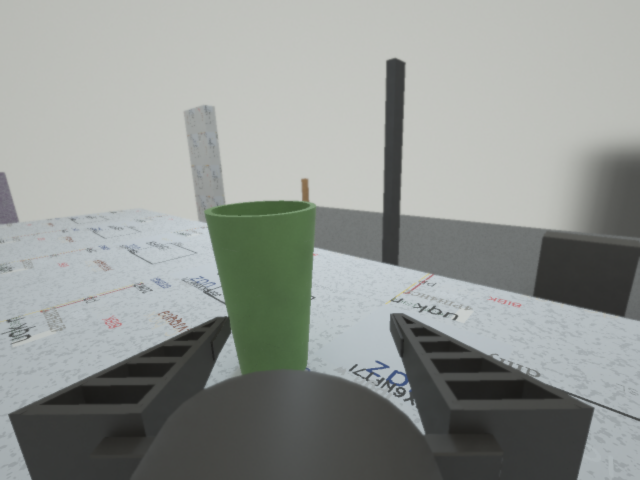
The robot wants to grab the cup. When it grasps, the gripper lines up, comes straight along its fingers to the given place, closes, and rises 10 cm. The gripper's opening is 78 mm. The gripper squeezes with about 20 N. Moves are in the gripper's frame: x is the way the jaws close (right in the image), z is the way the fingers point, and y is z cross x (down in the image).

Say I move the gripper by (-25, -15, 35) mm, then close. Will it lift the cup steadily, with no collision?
Yes

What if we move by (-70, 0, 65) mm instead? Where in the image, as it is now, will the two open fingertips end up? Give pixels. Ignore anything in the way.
(161, 277) and (270, 275)

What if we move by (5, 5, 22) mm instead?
(251, 312) and (389, 309)

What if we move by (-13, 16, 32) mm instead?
(228, 321) and (355, 318)

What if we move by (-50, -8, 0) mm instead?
(126, 310) and (285, 307)
